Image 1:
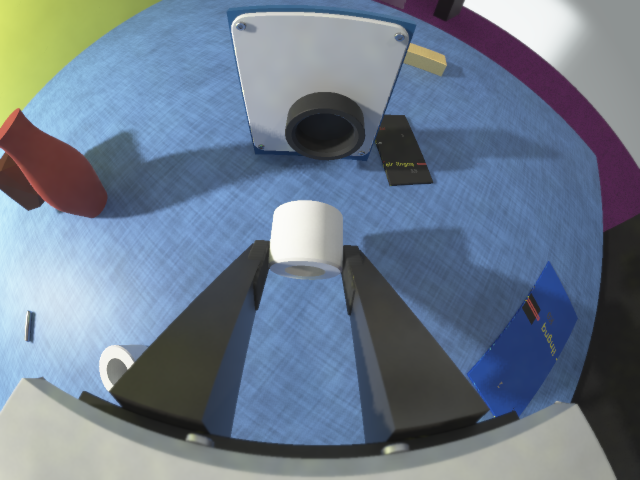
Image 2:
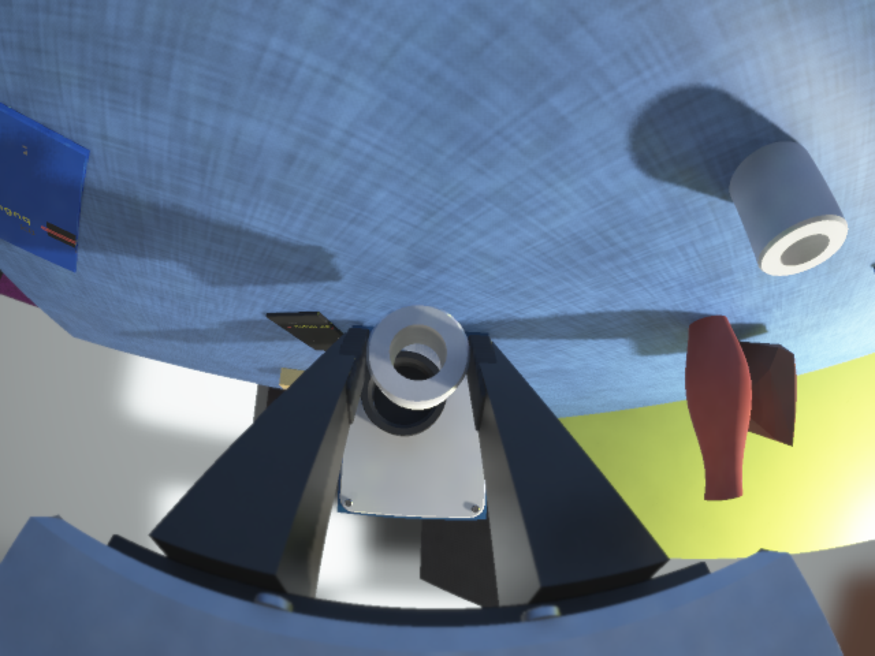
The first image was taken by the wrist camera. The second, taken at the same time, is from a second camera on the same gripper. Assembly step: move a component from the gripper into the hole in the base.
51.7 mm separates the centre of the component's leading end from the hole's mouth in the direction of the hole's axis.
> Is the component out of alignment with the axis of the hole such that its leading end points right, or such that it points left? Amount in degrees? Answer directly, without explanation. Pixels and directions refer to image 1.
0 deg
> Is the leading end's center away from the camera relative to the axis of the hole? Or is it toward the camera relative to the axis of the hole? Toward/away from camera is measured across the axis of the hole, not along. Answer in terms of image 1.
away
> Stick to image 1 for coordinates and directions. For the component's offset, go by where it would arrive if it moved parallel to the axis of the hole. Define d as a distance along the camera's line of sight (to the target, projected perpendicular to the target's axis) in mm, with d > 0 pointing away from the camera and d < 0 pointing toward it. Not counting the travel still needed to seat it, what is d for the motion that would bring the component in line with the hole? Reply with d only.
-2.4
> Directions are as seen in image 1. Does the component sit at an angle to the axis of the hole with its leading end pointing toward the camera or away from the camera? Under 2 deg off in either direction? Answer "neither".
away
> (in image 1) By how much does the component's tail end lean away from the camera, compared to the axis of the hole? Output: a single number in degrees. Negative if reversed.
-3
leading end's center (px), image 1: [308, 218]
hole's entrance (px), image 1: [324, 137]
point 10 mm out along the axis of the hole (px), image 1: [324, 150]
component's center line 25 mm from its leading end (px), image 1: [305, 266]
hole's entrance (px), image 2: [403, 392]
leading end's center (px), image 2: [417, 366]
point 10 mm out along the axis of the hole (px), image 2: [403, 389]
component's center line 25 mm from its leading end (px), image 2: [418, 353]
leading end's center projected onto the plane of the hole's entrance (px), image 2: [416, 388]
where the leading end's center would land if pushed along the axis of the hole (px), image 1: [313, 139]
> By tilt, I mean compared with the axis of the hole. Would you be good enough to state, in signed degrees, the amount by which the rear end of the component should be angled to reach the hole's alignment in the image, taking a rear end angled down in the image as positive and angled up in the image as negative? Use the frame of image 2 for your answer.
-3°
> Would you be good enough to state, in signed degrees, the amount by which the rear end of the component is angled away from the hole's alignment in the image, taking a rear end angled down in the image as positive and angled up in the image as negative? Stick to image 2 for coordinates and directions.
+3°
